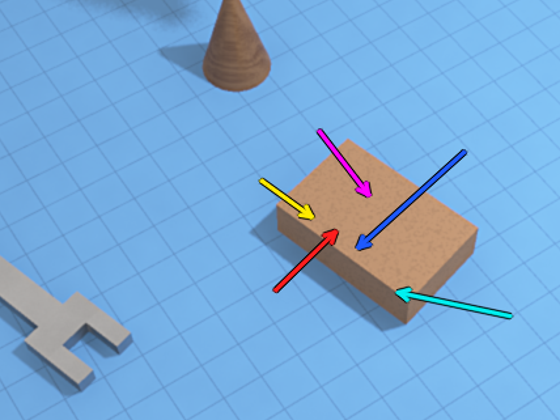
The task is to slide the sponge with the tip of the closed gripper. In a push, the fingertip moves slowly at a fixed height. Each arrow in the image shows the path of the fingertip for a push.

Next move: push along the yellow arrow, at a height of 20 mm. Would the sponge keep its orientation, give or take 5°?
No.

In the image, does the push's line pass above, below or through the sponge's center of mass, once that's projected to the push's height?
Below it

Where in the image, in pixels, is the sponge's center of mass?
(376, 229)

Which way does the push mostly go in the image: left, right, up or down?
right

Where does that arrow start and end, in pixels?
From (261, 180) to (311, 216)
